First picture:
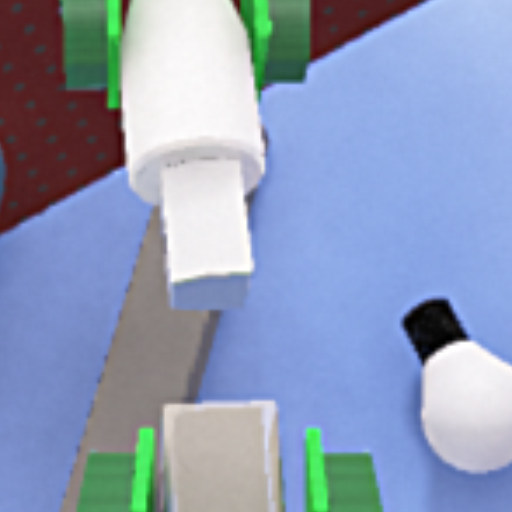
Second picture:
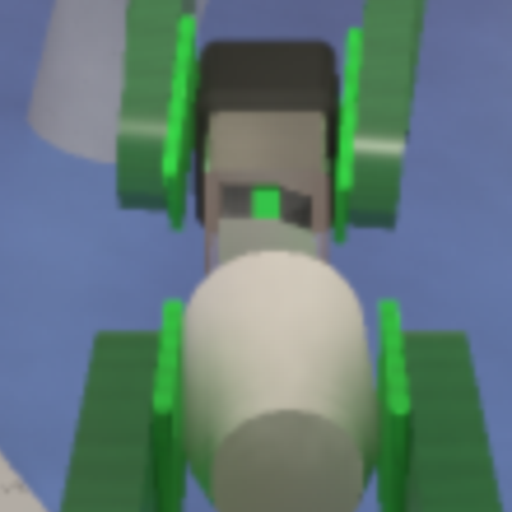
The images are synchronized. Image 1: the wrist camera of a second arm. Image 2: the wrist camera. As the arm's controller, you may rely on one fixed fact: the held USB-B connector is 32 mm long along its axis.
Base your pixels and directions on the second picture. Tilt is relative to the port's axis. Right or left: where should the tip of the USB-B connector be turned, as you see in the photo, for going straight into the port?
right

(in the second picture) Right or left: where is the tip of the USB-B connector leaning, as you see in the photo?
left

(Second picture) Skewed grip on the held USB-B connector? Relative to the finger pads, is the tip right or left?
left

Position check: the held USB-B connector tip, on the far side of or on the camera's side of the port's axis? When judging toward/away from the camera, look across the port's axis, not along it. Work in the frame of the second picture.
camera's side

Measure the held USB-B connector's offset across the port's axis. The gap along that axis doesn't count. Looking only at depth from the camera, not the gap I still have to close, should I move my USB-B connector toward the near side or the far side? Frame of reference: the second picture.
Toward the far side.

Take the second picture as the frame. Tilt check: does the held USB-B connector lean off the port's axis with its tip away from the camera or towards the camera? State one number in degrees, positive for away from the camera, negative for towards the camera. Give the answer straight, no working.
0
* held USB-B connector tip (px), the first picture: (210, 294)
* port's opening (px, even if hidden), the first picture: (216, 422)
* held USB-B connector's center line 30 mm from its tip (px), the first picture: (180, 20)
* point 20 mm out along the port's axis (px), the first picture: (205, 223)
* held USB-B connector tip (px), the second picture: (265, 265)
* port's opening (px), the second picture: (266, 230)
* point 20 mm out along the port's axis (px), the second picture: (264, 340)
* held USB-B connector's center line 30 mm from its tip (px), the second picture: (285, 462)
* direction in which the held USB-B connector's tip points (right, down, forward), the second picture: [-0.06, -0.32, 0.94]
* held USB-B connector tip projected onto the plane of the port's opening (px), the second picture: (266, 205)
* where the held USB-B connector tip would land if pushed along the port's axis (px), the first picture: (217, 414)

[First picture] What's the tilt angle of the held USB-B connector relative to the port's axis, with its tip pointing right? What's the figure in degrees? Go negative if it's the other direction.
3
